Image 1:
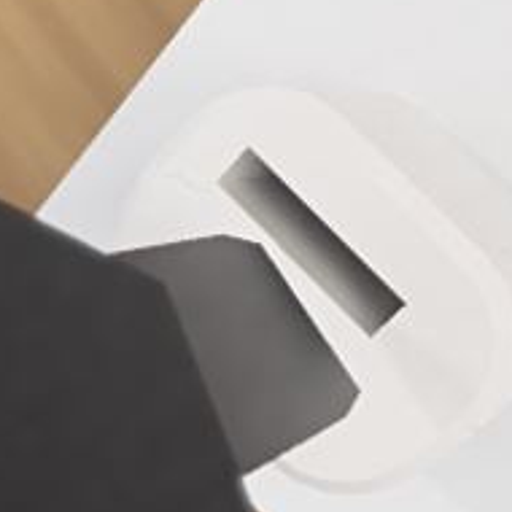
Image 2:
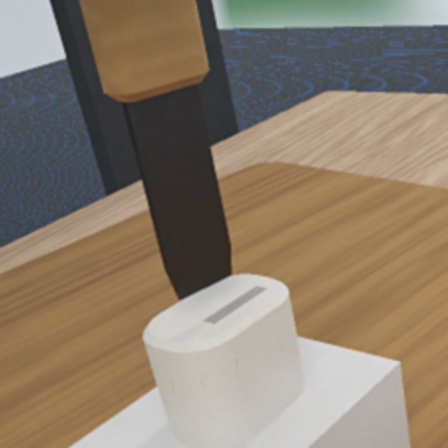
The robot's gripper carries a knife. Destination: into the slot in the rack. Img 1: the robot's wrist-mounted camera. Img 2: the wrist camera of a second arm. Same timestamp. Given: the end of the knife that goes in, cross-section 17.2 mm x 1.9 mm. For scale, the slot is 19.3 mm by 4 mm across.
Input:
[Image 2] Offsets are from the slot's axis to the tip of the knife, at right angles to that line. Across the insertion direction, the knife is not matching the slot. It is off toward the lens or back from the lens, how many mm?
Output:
Toward the lens, 1.7 mm.
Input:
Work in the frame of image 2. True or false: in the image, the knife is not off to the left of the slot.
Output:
False
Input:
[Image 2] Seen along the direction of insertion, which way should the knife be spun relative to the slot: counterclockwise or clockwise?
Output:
It should be spun counterclockwise.
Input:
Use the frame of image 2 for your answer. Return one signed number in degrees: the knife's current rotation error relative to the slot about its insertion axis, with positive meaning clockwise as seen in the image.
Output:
10
